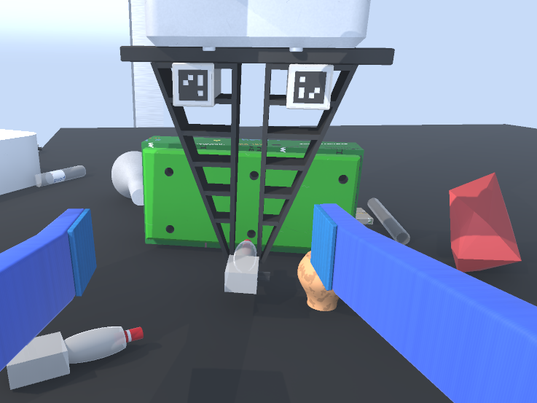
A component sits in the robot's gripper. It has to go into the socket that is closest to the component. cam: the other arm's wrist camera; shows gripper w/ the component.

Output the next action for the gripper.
Move the component 1.3 mm to the right and 2.8 mm away from the viewer. Then guide it straight in.
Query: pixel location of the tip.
(247, 243)
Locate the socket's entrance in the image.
(251, 233)
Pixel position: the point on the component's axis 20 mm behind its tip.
(245, 257)
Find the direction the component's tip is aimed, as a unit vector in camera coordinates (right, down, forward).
[0.13, -0.34, 0.93]
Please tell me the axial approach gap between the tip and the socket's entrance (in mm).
22.8
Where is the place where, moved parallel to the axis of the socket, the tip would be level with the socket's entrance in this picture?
(250, 229)
